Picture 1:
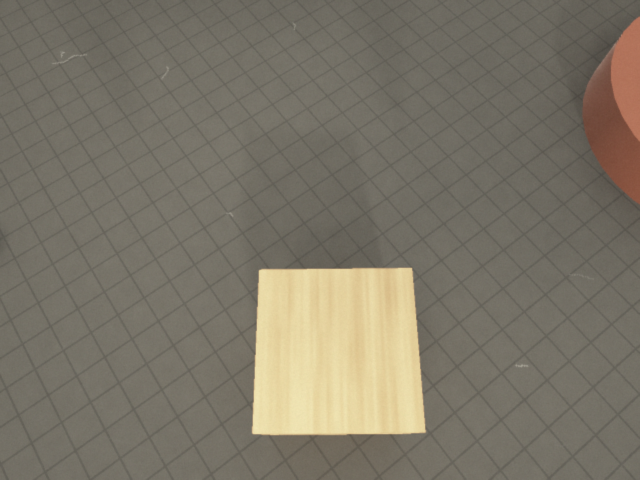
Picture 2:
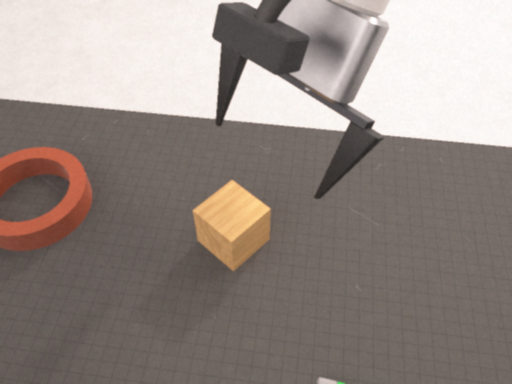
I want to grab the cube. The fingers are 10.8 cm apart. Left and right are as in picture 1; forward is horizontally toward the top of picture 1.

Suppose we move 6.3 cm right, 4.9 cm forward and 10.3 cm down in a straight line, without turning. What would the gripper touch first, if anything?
The cube
